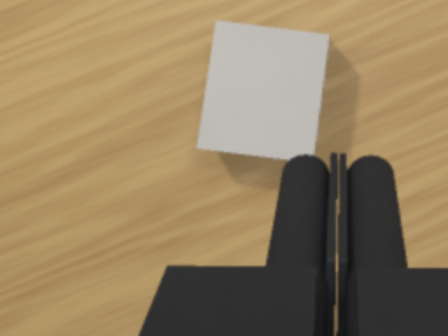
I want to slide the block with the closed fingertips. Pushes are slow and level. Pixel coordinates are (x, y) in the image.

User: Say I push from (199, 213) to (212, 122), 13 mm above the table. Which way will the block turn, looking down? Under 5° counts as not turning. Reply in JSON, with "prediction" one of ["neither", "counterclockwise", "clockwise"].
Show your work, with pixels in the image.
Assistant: In the image, it goes mostly up.
The center of mass is at (267, 90).
The push's line passes left of the center of mass.
Pushing up, left of the center of mass, turns it clockwise.
Answer: {"prediction": "clockwise"}
